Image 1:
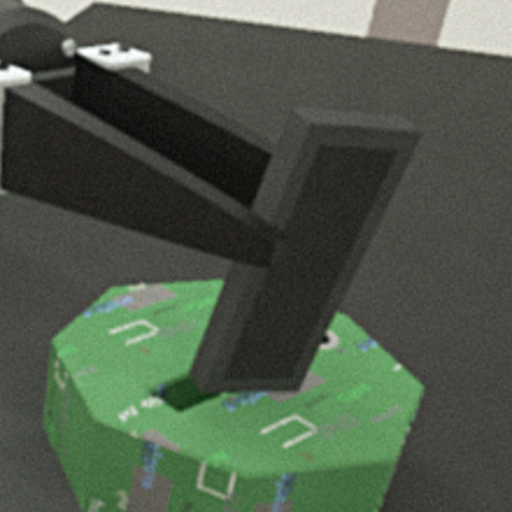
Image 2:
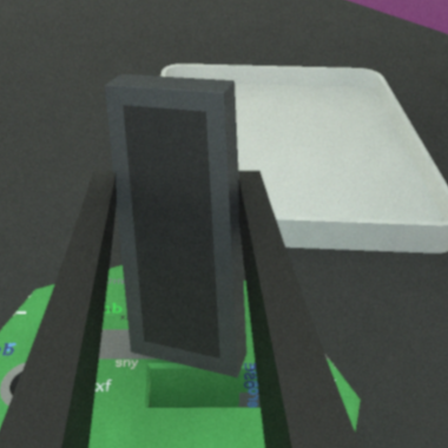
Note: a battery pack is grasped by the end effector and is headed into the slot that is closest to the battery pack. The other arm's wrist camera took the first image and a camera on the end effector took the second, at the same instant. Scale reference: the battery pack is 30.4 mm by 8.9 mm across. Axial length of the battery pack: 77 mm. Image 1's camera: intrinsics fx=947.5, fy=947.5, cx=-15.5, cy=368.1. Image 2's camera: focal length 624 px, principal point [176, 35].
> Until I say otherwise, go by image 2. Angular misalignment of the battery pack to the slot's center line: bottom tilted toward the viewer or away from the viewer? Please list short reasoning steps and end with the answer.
Bottom at [188, 353]
50 mm back along its center line: [176, 185]
If it were straight, that would be at [189, 199]
The difference has a component of 15.2 px away from the viewer
At about 2.41 px/mm, that's 15.2 / 2.41 = 6.3 mm
Its back end leans asin(6.3 / 50) = 7° that way, so its bottom points toward the viewer
So: Toward

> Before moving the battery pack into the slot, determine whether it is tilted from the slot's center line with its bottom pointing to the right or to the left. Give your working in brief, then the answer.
Bottom at [188, 353]
50 mm back along its center line: [176, 185]
If it were straight, that would be at [189, 199]
The difference has a component of 14.3 px to the left
At about 4.04 px/mm, that's 14.3 / 4.04 = 3.5 mm
Its back end leans asin(3.5 / 50) = 4° that way, so its bottom points to the right
So: Right

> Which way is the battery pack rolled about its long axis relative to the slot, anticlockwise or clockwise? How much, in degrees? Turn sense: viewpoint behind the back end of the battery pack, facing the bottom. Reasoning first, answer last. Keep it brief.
Across its bottom, its midline runs from [137, 342] to [242, 366]
Matched to the slot, that would run from [132, 356] to [244, 350]
So it's rolled about 21° clockwise
So: Clockwise, 21°

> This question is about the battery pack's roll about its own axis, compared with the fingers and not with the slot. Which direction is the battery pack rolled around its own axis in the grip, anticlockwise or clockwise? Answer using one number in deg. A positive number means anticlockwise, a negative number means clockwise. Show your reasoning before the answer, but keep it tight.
Across its bottom, its midline runs from [137, 342] to [242, 366]
Square in the fingers, that would run from [132, 356] to [244, 350]
So it's rolled about 21° clockwise
So: -21

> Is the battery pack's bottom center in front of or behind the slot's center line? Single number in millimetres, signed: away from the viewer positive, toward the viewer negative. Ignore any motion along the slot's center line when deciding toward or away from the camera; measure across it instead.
7.4

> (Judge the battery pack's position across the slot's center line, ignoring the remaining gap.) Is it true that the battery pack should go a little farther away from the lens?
No
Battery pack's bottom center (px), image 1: [243, 382]
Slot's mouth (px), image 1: [206, 382]
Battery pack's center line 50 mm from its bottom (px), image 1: [312, 224]
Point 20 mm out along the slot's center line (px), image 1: [219, 320]
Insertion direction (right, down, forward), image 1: [-0.05, 0.84, 0.54]
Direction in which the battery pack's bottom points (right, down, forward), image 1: [-0.18, 0.79, 0.59]
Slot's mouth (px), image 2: [212, 384]
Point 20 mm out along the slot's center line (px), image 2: [214, 326]
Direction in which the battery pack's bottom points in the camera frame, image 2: [0.06, 0.97, 0.24]
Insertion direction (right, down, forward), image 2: [0.00, 0.93, 0.36]
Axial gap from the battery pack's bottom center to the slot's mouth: 2.2 mm
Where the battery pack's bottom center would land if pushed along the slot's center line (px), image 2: [188, 359]
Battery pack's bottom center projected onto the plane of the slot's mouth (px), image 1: [241, 389]
